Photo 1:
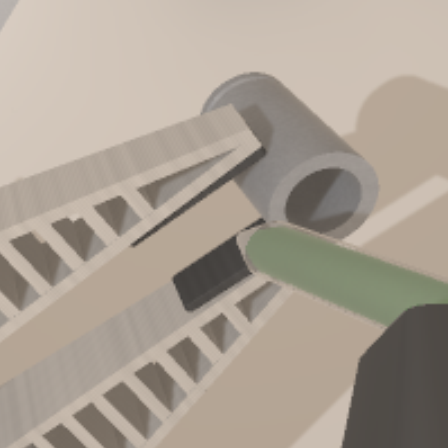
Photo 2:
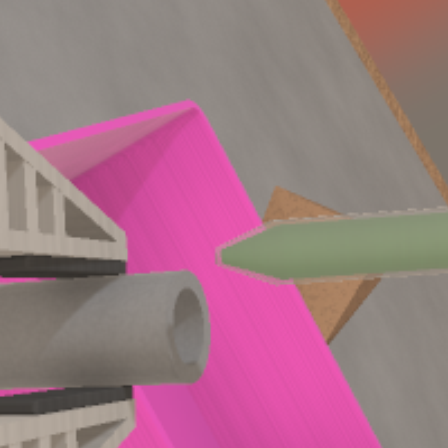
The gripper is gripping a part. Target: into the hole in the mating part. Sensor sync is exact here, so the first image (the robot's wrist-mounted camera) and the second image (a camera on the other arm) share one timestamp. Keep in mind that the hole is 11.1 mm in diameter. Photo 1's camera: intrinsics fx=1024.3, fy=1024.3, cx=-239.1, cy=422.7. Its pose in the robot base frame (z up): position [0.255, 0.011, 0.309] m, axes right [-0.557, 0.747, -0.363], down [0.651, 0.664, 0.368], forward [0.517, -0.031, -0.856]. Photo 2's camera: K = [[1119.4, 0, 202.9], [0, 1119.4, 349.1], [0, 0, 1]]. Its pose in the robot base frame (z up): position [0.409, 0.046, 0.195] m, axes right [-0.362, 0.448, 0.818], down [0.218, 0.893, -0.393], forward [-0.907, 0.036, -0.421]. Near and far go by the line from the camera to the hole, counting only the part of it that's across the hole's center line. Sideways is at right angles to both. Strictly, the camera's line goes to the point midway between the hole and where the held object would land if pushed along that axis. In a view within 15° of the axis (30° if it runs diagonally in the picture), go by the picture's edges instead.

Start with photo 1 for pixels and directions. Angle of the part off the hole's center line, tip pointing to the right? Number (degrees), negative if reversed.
-17
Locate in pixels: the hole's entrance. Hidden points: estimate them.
(323, 201)
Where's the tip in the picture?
(242, 237)
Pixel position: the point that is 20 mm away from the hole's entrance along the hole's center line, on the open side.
(377, 260)
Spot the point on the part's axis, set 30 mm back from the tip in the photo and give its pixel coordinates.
(379, 291)
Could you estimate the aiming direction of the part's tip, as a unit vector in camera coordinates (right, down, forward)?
[-0.13, -0.38, 0.91]
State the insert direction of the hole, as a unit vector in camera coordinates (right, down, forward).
[0.07, -0.59, 0.81]
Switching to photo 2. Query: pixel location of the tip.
(215, 257)
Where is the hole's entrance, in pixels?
(189, 326)
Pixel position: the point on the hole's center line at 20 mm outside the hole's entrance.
(326, 319)
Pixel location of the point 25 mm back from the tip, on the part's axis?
(413, 242)
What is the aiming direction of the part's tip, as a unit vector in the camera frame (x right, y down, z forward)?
[-0.99, 0.07, 0.08]
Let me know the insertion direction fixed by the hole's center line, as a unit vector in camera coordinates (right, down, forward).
[-0.92, 0.04, 0.38]
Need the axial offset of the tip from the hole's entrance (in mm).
9.0 mm
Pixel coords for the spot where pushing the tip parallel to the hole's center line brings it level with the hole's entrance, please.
(151, 261)
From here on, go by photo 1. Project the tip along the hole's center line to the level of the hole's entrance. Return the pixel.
(224, 212)
